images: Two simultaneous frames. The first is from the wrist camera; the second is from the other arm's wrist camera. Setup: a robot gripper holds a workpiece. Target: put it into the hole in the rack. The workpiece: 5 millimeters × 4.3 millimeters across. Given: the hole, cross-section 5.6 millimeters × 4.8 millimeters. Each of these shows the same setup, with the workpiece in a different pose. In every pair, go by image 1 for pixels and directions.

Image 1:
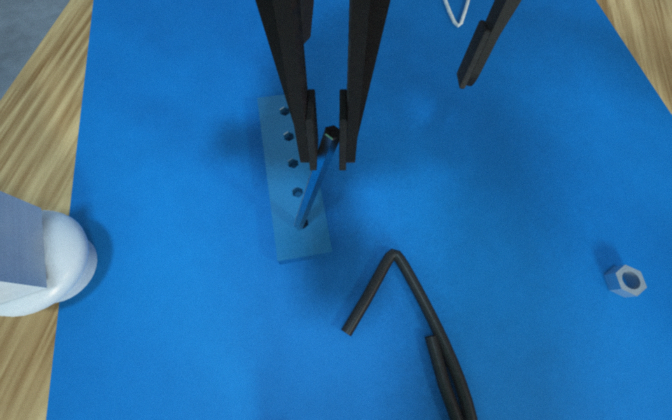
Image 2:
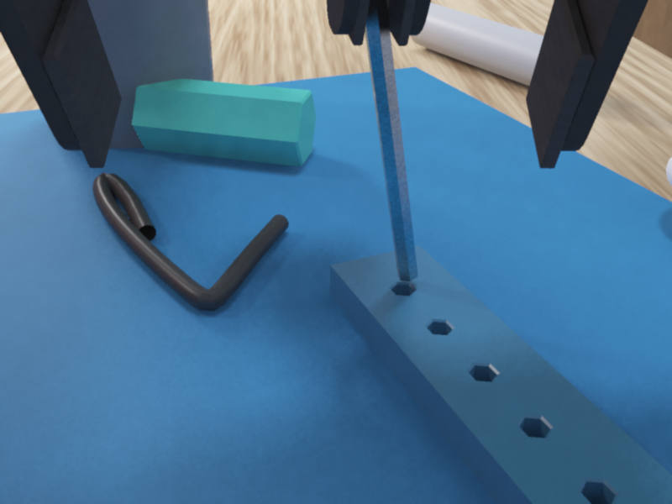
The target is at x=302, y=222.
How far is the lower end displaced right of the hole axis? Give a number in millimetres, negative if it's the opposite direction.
-2.0

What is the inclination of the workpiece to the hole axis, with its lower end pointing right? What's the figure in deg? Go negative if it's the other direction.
-11.5

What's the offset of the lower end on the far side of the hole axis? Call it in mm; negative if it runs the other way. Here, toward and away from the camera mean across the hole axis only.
-1.3

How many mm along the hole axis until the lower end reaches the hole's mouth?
2.2 mm

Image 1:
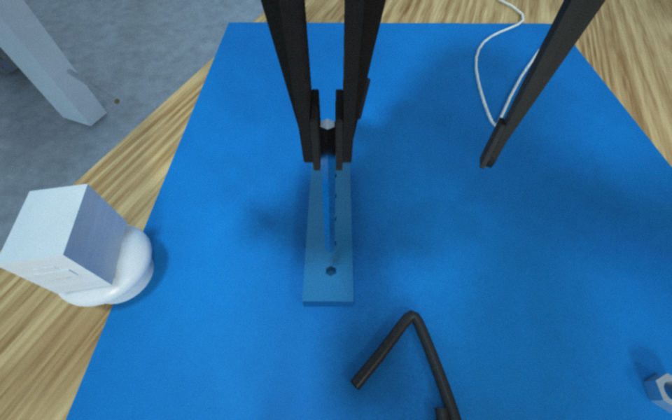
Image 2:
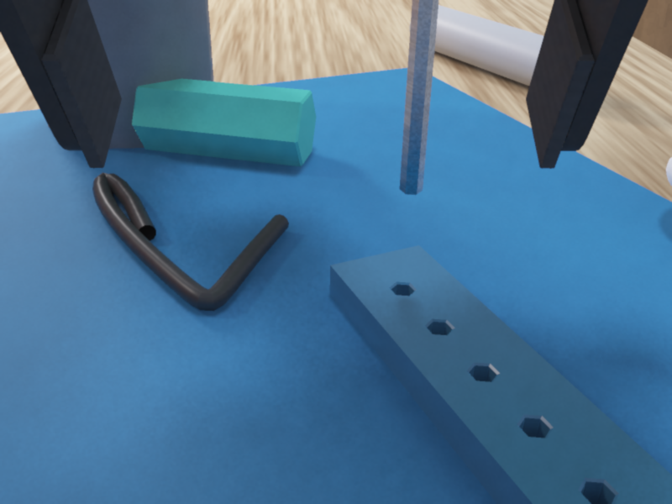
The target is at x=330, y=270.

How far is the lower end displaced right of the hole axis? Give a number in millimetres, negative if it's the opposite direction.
0.0

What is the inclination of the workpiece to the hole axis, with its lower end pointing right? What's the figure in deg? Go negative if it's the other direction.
-0.3

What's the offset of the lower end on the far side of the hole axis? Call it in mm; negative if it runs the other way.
0.0

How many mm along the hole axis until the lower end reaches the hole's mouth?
25.4 mm

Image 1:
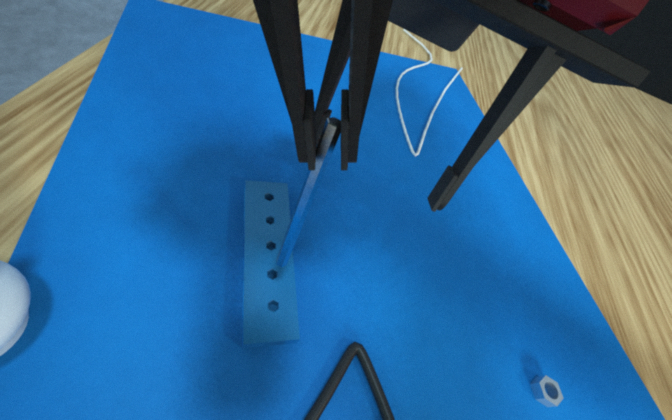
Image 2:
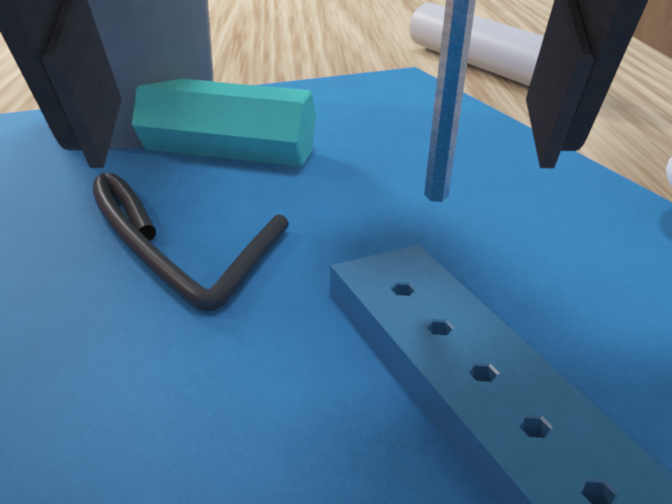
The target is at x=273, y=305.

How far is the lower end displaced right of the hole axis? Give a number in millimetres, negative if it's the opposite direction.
-3.9

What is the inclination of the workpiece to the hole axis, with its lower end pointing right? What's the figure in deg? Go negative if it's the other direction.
-0.5

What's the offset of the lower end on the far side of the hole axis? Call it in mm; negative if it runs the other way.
8.7

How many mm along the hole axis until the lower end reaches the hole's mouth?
28.3 mm
